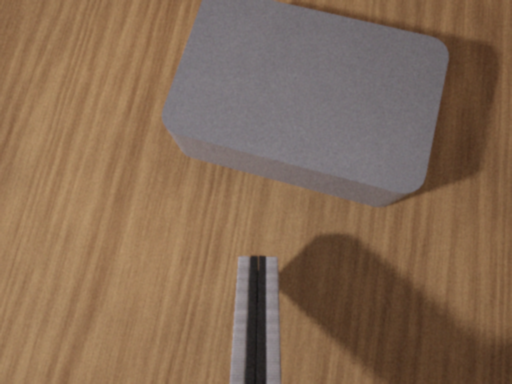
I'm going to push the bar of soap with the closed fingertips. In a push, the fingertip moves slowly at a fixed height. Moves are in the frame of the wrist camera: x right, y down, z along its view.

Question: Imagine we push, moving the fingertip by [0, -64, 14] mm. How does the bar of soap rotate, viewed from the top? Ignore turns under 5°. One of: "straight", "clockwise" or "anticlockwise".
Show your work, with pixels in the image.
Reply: The push goes from [258, 272] to [258, 79].
In the image, it goes mostly up.
The center of mass is at [302, 101]. Projected to the push's height, it's at [303, 97].
The push's line passes left of the center of mass.
Pushing up, left of the center of mass, turns it clockwise.
Answer: clockwise
